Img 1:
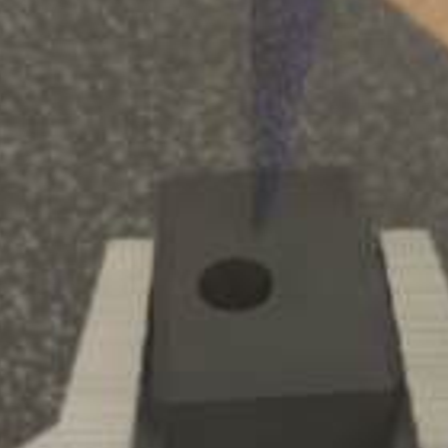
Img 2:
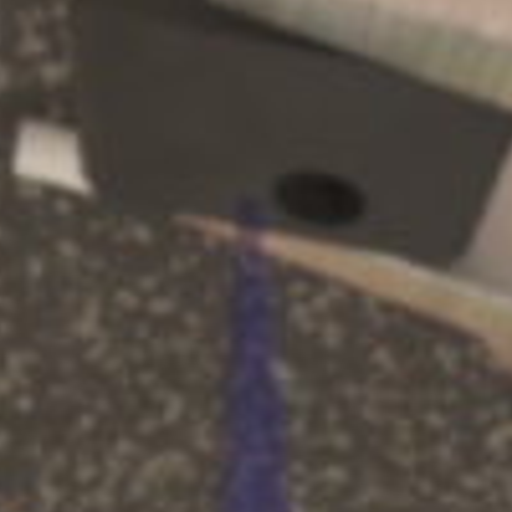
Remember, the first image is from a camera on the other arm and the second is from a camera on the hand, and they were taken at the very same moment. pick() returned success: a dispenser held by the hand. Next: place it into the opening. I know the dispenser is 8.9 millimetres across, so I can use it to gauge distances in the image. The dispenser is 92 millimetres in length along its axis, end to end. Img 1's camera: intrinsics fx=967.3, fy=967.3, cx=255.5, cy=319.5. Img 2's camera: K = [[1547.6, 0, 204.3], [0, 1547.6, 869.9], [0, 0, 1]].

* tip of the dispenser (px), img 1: (259, 225)
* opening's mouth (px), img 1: (235, 284)
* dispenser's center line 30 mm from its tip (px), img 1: (282, 42)
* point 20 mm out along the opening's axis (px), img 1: (227, 154)
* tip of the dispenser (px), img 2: (248, 203)
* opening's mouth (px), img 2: (318, 200)
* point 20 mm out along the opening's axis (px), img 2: (280, 396)
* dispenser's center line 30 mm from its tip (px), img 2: (251, 503)
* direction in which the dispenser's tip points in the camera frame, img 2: [-0.01, -0.98, 0.18]
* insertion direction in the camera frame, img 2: [0.19, -0.98, 0.09]
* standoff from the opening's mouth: 3.6 mm
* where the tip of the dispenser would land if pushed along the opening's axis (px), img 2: (255, 167)
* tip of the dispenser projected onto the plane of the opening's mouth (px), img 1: (259, 246)
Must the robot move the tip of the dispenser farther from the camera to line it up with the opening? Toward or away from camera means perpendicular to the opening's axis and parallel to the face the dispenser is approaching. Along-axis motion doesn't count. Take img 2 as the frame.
yes
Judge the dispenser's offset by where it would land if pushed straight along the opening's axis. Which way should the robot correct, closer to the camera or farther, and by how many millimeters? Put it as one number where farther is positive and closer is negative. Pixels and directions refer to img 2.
+3.3 mm
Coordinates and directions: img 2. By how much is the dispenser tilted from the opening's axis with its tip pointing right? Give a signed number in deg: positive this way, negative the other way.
-11
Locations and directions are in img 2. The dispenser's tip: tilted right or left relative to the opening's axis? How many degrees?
left, 11°
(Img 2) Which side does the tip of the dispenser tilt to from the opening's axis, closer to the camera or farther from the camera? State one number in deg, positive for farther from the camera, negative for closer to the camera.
+6
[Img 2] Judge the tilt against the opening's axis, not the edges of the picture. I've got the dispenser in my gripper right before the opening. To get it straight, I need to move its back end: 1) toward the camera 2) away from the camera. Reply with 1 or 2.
2
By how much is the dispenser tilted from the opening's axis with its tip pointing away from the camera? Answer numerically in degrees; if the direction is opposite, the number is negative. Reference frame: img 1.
+11
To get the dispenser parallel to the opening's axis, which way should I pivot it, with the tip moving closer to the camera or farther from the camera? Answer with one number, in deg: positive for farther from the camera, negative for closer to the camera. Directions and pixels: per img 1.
-11
